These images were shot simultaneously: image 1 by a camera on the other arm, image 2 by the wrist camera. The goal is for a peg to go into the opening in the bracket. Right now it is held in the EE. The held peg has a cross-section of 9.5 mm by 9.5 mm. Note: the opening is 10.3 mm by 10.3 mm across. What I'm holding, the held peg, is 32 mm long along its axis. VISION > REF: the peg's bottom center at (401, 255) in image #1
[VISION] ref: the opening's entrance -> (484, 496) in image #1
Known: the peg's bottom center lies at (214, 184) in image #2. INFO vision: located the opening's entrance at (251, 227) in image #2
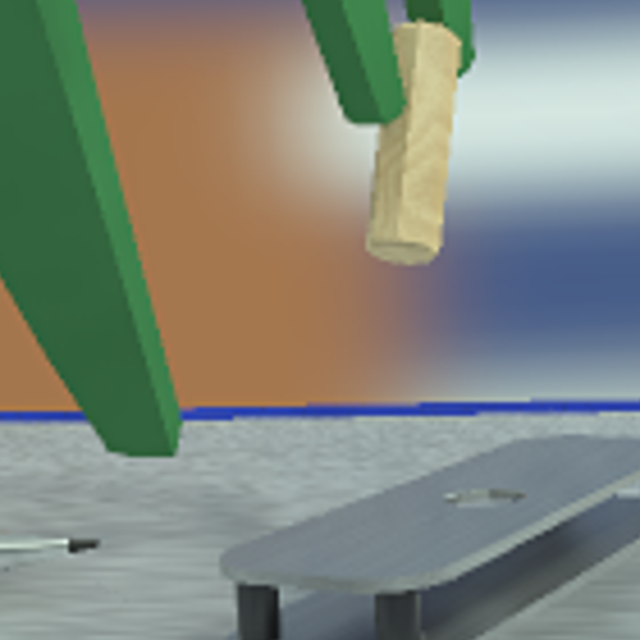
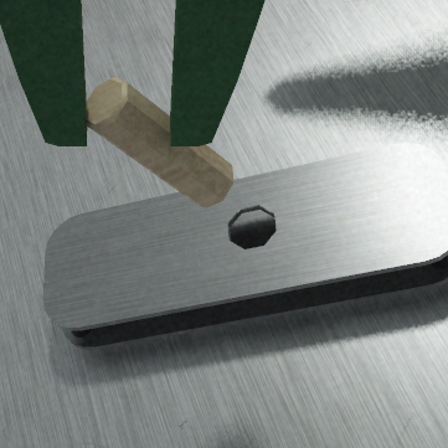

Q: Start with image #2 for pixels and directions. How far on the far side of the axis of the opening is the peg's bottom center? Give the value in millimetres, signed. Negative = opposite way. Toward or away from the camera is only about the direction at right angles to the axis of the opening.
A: -11
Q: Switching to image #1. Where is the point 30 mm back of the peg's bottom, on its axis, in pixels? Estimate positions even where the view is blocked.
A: (423, 48)
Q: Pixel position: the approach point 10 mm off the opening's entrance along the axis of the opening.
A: (481, 424)
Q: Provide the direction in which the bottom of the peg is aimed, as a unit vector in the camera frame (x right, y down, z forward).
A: [-0.09, 0.98, -0.18]
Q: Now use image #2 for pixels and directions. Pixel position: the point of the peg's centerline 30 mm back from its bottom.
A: (110, 107)
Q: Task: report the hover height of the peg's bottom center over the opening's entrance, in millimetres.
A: 33 mm
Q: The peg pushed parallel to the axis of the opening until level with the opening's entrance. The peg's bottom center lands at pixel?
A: (256, 270)
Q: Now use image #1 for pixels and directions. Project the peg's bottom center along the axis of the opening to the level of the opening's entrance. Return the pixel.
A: (415, 492)
